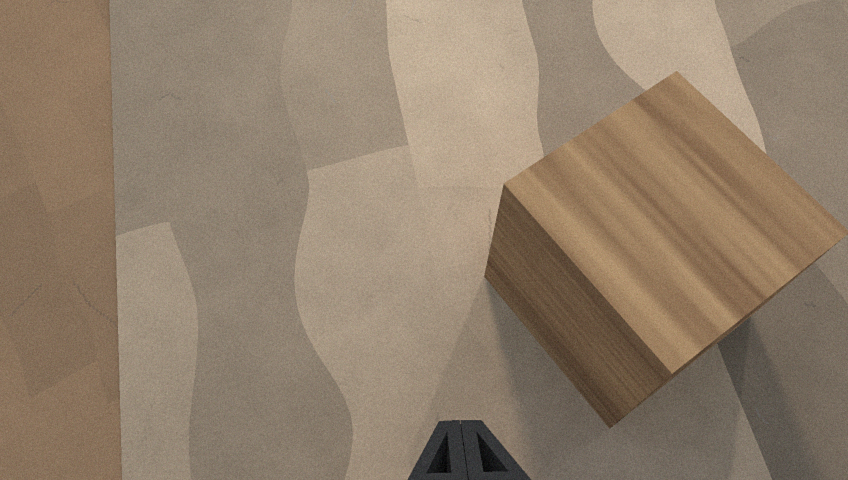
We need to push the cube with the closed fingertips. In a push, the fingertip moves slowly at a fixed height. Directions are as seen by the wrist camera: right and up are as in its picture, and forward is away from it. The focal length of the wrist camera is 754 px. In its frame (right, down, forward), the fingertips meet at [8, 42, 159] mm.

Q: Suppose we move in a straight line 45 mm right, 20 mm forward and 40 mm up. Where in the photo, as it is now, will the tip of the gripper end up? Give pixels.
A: [645, 248]

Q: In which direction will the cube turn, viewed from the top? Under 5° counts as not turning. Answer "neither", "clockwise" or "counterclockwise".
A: neither

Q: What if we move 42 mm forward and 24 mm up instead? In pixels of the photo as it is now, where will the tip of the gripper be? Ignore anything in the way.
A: [452, 308]

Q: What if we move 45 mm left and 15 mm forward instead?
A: [262, 422]

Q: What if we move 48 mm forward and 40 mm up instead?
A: [452, 248]

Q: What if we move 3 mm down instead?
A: [459, 454]

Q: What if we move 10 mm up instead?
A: [459, 389]
